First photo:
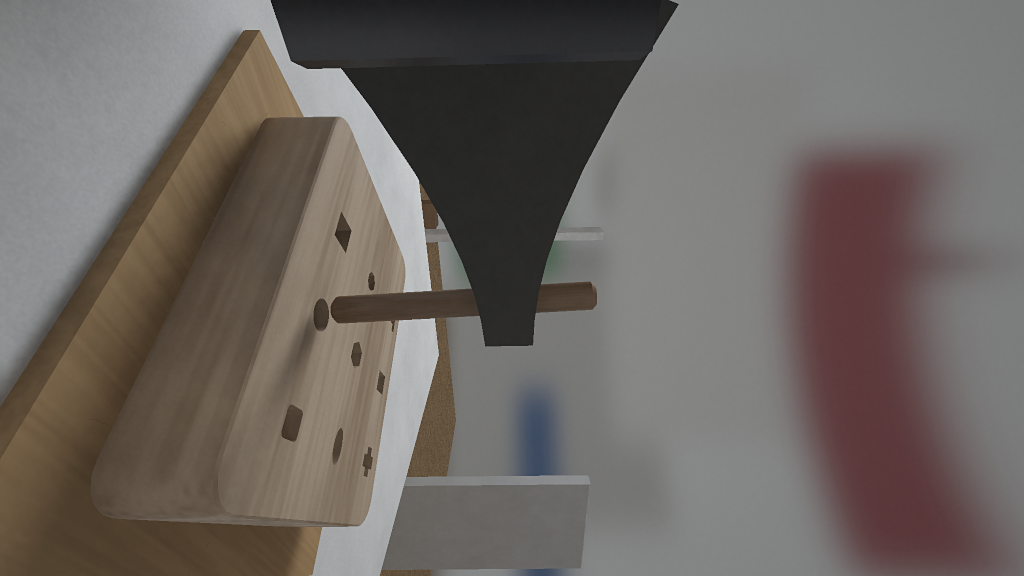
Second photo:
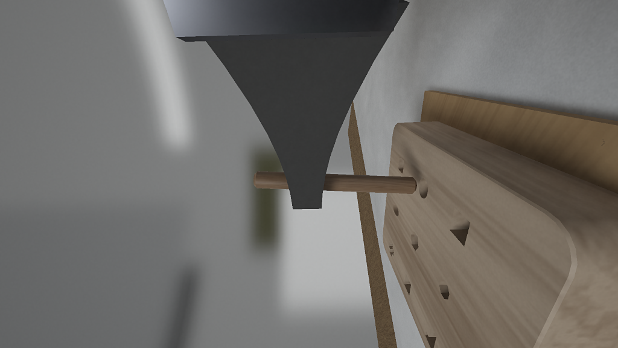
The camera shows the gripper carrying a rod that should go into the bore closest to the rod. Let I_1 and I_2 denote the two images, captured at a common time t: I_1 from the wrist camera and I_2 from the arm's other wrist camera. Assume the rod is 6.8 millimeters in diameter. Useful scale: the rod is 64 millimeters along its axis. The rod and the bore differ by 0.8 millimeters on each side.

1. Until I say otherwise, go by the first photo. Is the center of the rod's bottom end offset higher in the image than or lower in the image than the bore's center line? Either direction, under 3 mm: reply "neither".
neither
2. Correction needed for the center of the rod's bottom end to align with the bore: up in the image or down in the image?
Down
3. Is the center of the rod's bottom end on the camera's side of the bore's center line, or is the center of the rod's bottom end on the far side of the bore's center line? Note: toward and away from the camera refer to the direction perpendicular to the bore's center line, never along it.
Camera's side
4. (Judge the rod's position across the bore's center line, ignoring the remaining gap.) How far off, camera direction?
1.2 mm too close to the camera.
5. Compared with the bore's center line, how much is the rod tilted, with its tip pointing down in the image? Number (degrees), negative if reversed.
2.5
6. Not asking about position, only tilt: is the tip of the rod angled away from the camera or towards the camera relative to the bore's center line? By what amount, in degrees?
Away, 3.6°
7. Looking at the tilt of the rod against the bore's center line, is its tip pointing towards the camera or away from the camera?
Away
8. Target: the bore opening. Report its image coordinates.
(321, 315)
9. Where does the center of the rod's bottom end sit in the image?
(335, 310)
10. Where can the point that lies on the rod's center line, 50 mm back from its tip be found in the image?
(537, 298)
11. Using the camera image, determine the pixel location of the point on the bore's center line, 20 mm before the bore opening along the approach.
(401, 314)
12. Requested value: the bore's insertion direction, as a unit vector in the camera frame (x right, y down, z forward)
[-1.00, 0.01, 0.01]
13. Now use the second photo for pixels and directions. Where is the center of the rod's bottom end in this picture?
(414, 185)
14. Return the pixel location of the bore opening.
(423, 188)
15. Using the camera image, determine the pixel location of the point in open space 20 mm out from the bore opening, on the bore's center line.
(373, 189)
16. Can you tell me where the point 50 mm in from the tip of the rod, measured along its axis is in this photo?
(289, 180)
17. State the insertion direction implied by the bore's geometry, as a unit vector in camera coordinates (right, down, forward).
[1.00, -0.03, -0.02]
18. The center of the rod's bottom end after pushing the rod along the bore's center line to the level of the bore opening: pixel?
(424, 185)
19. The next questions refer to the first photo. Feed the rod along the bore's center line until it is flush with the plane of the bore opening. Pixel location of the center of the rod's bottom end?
(319, 310)
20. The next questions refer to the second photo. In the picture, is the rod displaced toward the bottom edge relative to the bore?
No
